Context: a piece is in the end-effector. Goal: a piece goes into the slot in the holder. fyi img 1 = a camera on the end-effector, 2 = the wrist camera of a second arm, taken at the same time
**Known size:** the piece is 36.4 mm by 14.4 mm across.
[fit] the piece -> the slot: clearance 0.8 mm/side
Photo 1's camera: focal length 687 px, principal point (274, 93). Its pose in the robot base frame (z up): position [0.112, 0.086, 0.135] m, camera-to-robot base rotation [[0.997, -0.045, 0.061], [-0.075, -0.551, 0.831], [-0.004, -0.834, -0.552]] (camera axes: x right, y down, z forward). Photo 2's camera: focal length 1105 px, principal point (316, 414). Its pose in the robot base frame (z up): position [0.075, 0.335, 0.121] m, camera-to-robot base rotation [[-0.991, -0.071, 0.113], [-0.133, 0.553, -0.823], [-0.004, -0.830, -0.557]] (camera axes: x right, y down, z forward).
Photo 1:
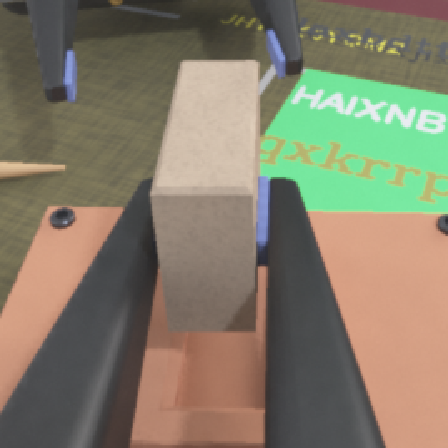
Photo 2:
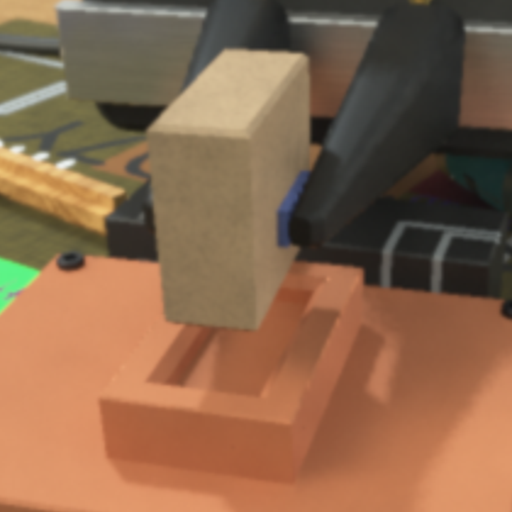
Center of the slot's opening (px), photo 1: (229, 308)
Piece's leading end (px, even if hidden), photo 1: (220, 252)
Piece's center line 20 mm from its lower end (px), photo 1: (215, 168)
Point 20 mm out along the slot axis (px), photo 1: (224, 232)
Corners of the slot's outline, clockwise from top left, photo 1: (199, 235), (273, 236), (267, 401), (172, 399)
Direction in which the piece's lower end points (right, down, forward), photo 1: [0.00, 0.84, 0.54]
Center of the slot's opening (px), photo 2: (243, 325)
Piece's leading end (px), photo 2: (243, 275)
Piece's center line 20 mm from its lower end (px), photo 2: (237, 157)
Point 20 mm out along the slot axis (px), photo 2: (238, 216)
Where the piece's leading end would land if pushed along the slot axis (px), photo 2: (246, 336)
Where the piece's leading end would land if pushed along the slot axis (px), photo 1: (223, 294)
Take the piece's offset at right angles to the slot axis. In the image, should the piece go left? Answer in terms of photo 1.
No
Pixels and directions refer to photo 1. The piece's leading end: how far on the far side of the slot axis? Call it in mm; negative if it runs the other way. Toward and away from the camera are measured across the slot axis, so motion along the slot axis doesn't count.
4
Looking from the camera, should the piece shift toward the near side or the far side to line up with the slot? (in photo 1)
Near side
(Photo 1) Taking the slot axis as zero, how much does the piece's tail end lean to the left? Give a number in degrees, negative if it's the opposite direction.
0
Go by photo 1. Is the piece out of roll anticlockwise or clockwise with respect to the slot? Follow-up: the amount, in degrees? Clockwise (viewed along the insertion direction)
1° anticlockwise
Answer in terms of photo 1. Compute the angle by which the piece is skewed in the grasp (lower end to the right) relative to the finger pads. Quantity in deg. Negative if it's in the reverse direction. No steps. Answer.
0
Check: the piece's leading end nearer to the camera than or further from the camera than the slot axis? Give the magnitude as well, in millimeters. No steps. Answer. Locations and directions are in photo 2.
4 mm nearer
